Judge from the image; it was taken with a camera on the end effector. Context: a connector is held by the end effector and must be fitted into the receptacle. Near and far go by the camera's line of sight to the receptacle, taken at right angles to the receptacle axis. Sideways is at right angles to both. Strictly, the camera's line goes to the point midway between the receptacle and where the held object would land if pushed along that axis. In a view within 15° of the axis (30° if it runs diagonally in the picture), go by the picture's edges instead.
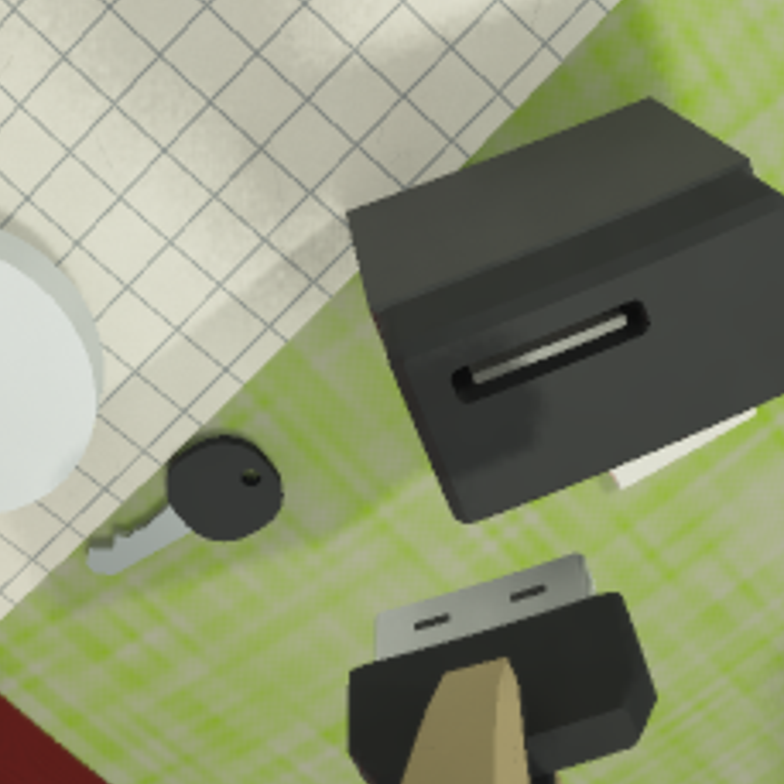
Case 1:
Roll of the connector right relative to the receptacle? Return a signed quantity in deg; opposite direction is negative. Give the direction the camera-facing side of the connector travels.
0.0
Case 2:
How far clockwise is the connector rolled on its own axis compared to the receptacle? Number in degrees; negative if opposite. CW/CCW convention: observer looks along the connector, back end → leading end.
0.0
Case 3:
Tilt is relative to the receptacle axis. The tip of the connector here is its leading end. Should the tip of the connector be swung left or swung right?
It should be swung left.
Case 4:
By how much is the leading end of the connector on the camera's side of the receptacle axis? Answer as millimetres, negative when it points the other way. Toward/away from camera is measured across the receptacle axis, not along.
-18.9
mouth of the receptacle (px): (551, 352)
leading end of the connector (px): (483, 597)
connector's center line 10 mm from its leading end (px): (489, 645)
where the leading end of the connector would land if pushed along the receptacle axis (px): (456, 516)
